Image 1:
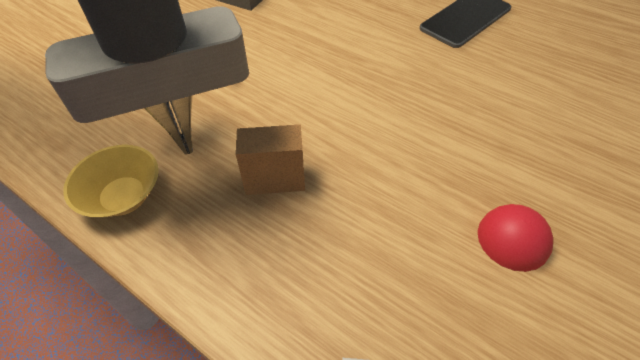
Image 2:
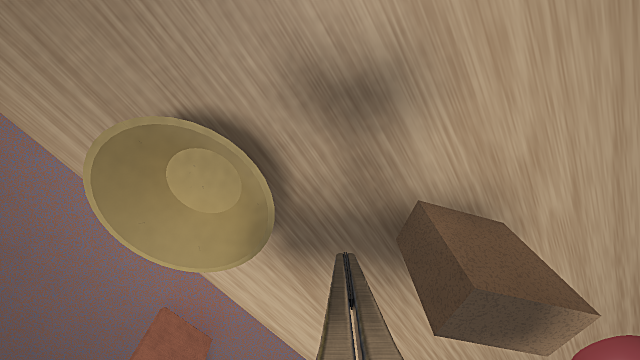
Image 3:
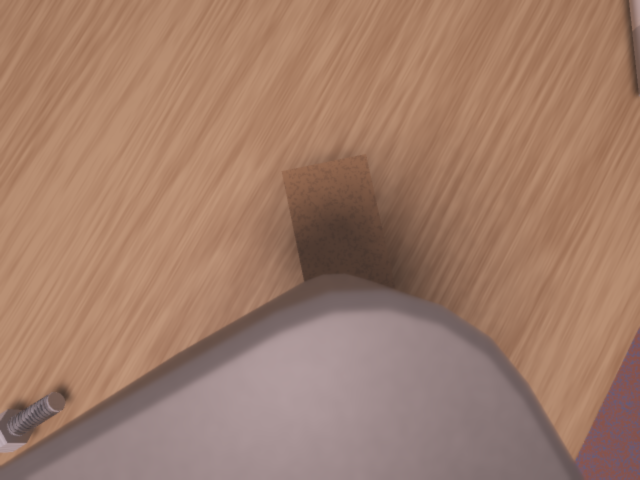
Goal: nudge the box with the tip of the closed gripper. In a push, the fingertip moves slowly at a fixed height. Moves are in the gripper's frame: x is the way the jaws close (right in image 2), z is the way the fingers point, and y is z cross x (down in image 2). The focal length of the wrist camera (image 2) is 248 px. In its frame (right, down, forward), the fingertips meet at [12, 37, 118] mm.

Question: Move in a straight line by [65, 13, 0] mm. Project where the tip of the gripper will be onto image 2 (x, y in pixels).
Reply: [475, 273]

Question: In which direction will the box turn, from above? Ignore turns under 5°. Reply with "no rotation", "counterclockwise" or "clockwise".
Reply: clockwise
